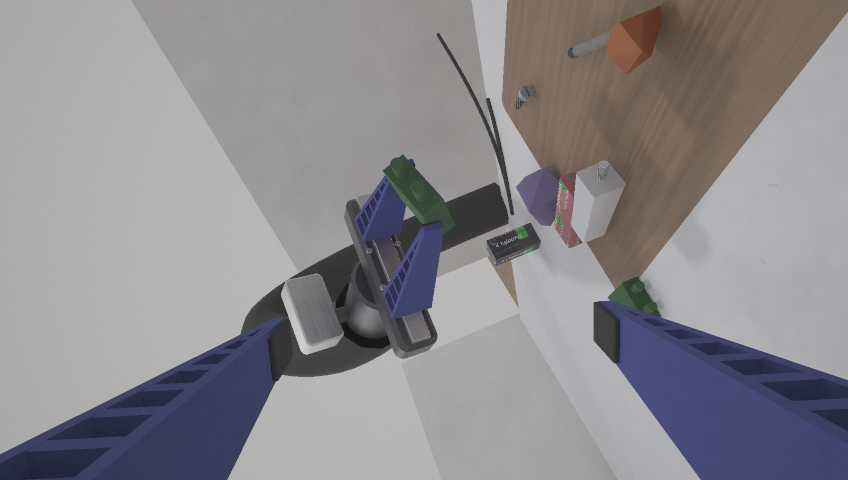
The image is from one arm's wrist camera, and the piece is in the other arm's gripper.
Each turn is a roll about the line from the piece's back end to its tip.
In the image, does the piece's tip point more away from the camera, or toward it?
Toward

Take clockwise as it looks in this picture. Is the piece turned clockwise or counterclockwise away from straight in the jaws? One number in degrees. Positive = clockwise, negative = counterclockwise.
-16

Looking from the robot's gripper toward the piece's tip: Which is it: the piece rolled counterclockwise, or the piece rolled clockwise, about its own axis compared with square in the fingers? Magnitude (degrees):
Clockwise, 16°
